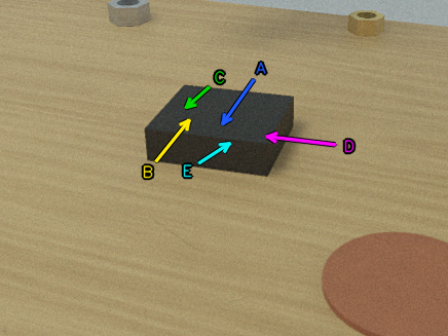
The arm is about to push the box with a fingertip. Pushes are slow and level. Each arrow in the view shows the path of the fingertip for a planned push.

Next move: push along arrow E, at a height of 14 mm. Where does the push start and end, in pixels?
From (199, 162) to (229, 143)

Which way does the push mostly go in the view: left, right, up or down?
right

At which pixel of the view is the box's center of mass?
(222, 127)

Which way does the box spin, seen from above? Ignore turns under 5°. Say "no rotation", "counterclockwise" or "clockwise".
counterclockwise
